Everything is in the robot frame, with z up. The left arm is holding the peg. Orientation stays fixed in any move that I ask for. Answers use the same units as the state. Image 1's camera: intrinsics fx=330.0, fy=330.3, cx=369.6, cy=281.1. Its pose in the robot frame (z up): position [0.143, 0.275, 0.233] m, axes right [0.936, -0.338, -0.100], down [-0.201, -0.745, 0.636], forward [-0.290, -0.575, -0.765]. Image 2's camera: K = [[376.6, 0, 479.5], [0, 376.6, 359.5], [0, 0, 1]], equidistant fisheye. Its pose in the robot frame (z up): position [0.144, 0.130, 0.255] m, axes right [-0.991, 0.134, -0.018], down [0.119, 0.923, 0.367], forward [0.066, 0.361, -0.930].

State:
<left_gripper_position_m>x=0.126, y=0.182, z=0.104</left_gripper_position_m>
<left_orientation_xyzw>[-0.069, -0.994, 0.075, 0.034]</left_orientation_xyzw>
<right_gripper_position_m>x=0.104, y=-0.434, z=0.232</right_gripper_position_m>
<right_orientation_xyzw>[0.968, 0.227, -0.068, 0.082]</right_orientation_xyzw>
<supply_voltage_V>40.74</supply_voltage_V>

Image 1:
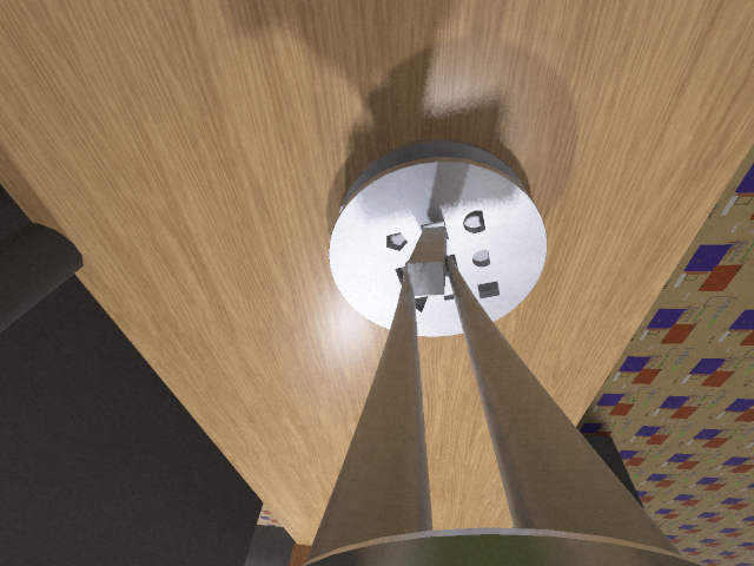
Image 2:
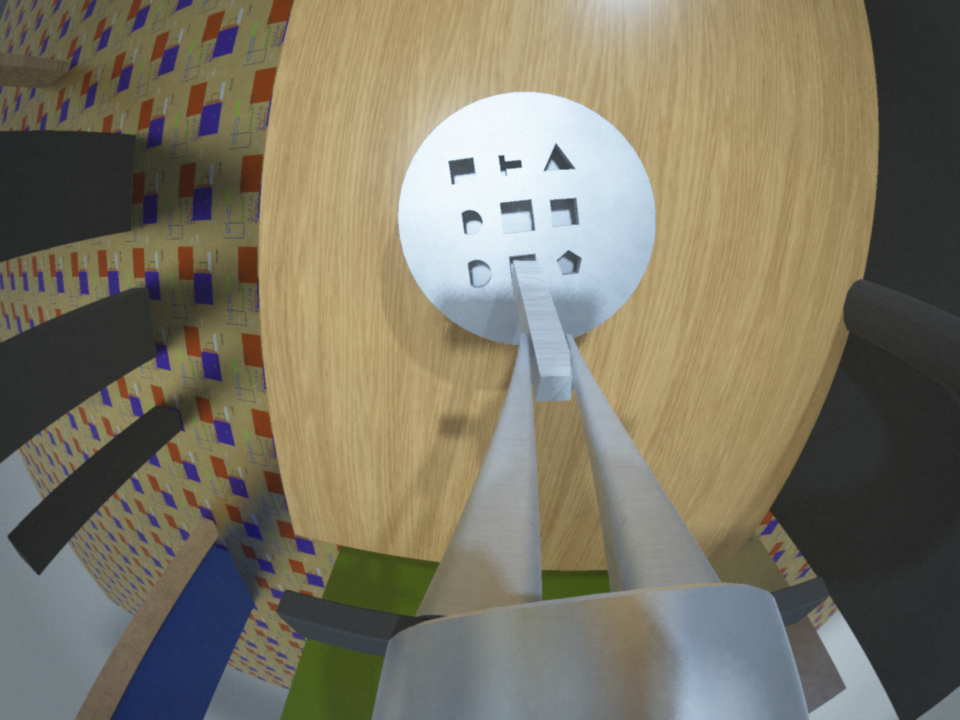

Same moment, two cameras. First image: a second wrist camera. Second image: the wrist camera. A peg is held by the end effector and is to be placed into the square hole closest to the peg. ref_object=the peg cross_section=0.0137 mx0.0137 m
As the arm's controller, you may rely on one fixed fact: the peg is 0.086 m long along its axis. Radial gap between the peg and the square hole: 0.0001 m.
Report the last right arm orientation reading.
[0.968, 0.227, -0.068, 0.082]
